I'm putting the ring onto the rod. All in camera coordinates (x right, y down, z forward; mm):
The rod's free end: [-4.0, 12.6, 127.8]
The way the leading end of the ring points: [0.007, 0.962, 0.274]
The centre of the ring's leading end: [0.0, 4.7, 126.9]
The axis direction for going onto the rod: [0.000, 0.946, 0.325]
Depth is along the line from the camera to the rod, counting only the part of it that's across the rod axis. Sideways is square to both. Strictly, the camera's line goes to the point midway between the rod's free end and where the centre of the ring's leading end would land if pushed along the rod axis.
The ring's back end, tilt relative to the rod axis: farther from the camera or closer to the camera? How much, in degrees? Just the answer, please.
3° farther
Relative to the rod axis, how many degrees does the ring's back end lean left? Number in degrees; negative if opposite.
0
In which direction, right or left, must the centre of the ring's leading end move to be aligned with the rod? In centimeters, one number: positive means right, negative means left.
-0.40
